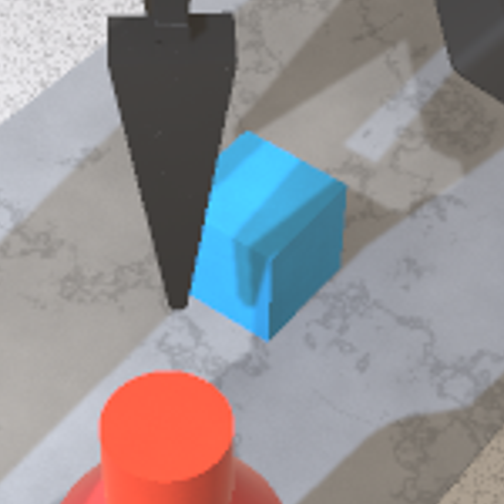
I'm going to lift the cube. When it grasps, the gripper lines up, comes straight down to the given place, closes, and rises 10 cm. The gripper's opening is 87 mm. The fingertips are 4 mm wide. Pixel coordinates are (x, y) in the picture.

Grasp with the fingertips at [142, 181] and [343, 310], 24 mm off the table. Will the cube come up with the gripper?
Yes.
